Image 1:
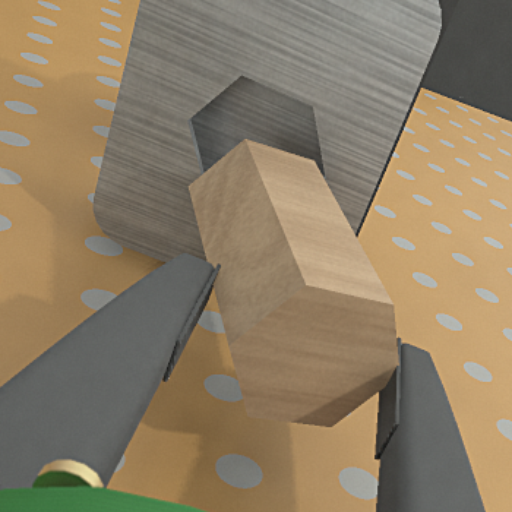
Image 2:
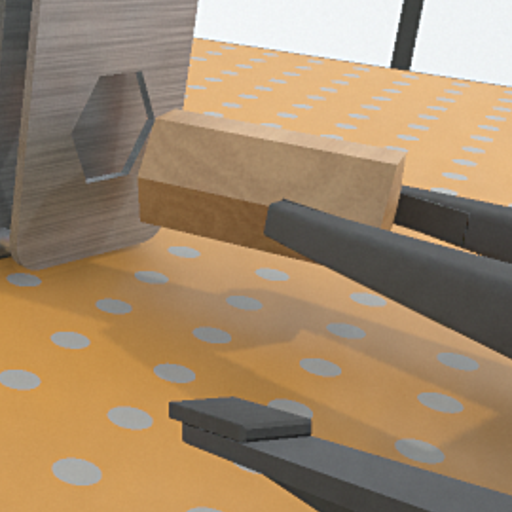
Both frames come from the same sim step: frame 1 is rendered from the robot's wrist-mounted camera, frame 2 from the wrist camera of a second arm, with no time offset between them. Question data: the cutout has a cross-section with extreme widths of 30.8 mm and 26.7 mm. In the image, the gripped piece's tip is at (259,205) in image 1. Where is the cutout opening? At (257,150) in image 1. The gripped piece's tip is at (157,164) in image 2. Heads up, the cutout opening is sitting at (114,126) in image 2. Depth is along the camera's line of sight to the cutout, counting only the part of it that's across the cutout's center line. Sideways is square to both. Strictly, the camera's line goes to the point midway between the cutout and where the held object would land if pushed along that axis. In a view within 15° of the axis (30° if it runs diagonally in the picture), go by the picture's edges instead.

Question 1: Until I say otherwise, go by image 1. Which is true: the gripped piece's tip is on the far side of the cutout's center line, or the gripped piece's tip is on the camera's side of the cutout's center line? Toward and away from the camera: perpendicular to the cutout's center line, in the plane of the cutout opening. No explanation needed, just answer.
Far side
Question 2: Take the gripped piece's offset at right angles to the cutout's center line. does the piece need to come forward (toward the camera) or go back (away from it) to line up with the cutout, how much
forward, 6.5 mm
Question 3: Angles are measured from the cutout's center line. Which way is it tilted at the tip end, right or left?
left
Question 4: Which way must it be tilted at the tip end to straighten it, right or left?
right
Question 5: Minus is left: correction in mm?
-5.7 mm
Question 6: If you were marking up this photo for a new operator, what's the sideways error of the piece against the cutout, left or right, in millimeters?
Right, 5.7 mm
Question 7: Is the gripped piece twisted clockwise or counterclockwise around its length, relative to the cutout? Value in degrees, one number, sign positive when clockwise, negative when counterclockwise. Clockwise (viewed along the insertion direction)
2
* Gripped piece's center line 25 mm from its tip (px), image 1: (283,268)
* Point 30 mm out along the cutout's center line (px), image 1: (228,196)
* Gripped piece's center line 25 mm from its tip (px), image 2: (261,186)
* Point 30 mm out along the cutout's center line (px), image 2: (215,158)
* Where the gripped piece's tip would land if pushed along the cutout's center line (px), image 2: (123,153)
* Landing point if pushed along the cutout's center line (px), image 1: (267,188)
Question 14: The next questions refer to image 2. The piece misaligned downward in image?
Yes
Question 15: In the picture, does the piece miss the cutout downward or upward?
It misses downward in the picture.
